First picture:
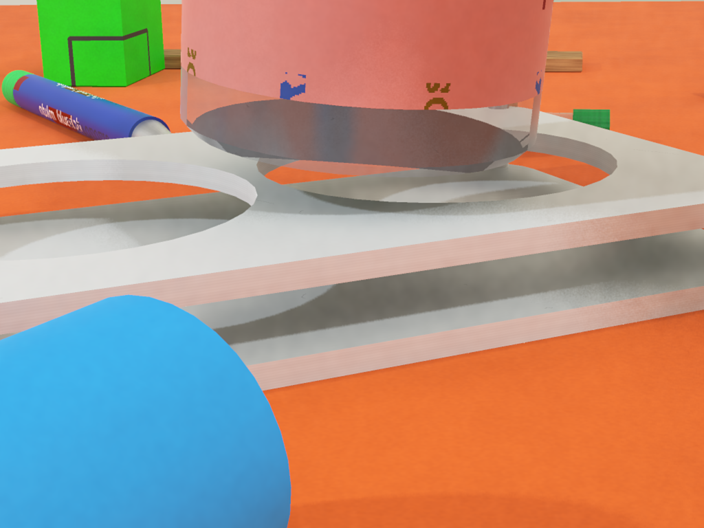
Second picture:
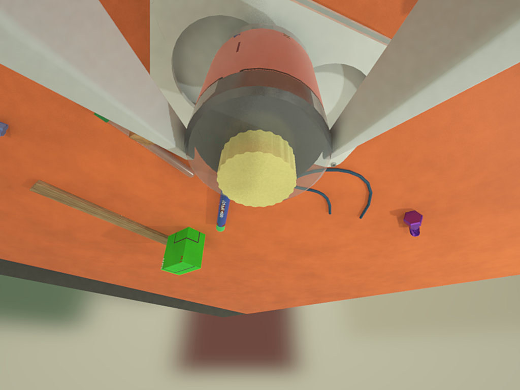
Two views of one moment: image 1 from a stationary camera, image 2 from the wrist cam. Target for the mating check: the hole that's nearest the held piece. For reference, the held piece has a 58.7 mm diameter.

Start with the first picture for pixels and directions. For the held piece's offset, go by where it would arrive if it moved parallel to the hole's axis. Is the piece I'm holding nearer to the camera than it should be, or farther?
It's nearer than it should be.
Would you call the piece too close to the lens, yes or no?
Yes
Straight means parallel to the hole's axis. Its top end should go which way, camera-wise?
Away from the camera.
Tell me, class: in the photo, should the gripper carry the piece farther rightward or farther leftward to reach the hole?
It should carry it farther rightward.
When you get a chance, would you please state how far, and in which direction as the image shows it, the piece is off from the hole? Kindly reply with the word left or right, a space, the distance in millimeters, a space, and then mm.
left 13.4 mm
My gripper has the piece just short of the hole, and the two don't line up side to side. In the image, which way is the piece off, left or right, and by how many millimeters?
Left, 13.4 mm
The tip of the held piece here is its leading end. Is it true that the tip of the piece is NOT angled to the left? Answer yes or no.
no
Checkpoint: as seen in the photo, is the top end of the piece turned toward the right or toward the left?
right
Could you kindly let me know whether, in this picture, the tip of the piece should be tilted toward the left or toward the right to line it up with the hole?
The tip should be tilted toward the right.
